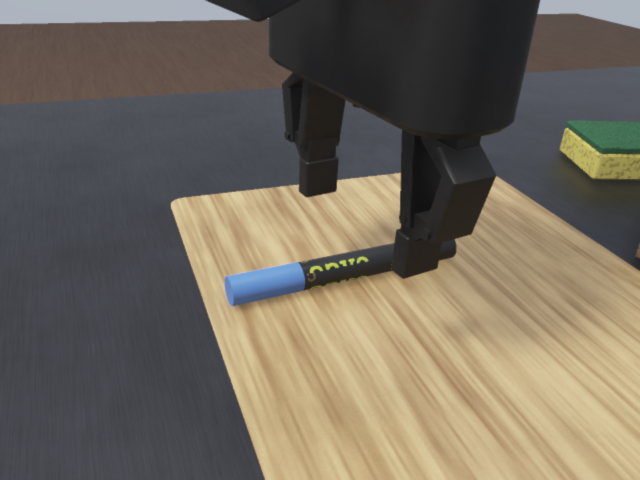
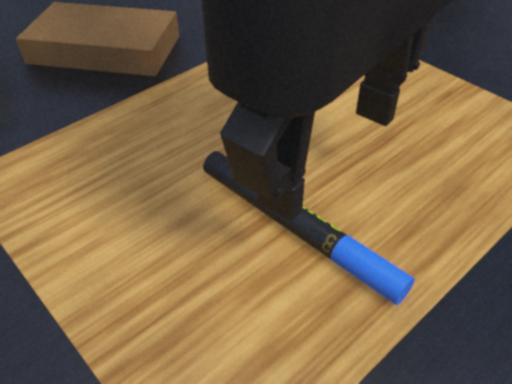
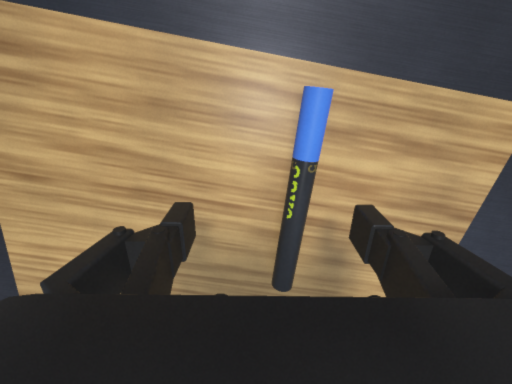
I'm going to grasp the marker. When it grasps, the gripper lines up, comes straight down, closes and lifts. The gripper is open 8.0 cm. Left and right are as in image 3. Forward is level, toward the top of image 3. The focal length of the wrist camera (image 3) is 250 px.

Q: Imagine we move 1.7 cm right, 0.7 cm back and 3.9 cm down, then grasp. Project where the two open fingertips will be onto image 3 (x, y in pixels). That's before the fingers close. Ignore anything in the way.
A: [234, 199] and [354, 201]

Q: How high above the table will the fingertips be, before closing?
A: 0.6 cm

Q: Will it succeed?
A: Yes.
